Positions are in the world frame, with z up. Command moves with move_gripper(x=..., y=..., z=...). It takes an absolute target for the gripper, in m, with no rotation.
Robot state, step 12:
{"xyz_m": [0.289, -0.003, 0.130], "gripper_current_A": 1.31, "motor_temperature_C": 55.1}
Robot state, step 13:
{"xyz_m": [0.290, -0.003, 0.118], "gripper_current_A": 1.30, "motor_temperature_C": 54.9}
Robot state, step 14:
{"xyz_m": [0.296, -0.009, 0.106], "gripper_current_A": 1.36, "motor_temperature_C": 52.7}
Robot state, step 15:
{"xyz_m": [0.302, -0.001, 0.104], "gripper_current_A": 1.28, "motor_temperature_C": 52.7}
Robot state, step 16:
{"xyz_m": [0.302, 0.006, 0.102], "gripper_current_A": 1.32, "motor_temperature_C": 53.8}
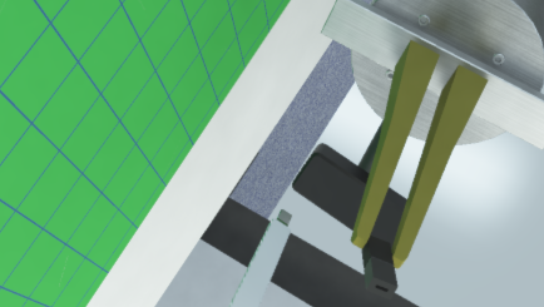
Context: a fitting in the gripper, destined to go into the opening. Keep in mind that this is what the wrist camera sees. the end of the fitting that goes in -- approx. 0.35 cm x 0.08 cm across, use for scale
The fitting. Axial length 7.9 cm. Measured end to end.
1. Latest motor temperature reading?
53.8 C
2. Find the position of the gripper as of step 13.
[0.290, -0.003, 0.118]
